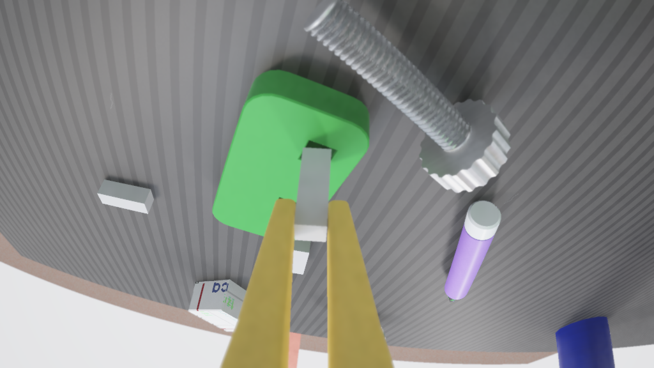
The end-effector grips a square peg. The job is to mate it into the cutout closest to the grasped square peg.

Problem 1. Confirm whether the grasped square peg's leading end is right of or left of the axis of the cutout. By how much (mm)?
0.0 mm
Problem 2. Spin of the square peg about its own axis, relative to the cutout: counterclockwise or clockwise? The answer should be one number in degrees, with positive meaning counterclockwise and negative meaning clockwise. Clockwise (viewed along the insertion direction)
+21
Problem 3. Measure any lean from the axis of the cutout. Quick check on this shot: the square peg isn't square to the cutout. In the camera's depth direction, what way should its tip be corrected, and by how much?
Away from the camera, 2°
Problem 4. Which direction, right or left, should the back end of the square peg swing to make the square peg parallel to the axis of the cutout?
left
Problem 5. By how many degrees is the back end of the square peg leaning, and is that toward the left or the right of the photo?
2°, toward the right.
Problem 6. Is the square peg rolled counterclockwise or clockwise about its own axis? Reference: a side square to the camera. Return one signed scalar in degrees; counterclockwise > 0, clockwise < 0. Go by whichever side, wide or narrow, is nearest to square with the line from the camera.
+2
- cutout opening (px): [317, 154]
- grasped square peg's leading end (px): [316, 157]
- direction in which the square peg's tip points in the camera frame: [0.05, -0.81, 0.59]
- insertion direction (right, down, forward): [0.08, -0.78, 0.62]
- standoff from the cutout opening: 2.0 mm
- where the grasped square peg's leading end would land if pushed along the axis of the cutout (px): [317, 153]
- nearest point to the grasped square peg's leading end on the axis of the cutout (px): [316, 159]
